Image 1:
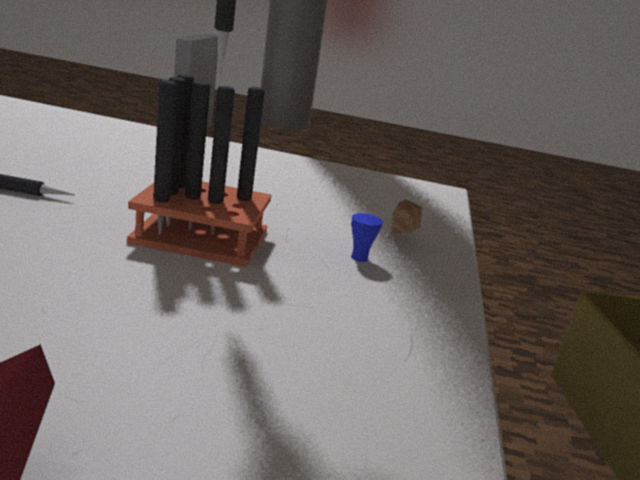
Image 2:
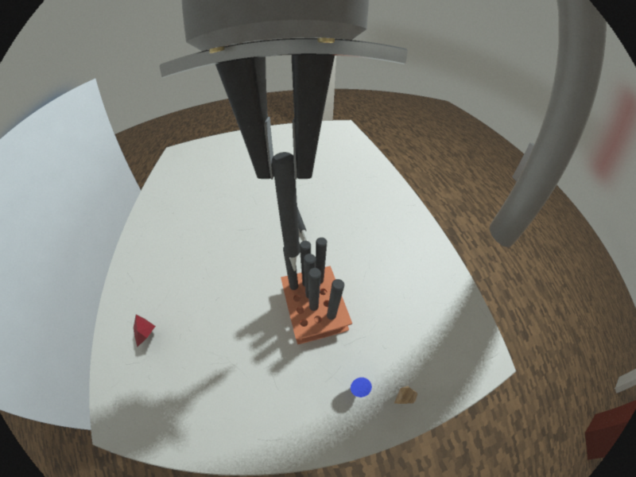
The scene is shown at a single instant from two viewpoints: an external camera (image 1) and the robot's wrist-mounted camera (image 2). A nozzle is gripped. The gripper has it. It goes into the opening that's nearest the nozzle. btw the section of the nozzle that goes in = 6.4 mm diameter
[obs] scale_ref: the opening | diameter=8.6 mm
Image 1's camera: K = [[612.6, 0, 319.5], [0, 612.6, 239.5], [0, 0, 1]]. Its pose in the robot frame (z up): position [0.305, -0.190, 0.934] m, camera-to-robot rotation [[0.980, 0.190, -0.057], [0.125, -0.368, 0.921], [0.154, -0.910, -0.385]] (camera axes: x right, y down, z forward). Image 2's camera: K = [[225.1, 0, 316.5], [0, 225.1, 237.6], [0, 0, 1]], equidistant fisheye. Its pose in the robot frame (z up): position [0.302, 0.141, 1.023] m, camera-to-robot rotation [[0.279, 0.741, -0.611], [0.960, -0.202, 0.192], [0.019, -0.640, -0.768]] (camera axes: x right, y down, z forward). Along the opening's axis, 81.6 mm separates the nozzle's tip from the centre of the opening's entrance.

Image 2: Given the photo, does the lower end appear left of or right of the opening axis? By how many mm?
left, 0.8 mm
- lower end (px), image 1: (219, 73)
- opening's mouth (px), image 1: (208, 209)
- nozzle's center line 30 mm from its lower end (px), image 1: (224, 16)
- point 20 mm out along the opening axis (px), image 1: (211, 178)
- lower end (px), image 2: (294, 270)
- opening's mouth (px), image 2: (300, 310)
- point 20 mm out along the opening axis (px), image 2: (299, 302)
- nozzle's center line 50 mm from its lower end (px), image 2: (289, 224)
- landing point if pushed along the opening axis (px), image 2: (299, 310)
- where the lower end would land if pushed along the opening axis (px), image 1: (207, 209)
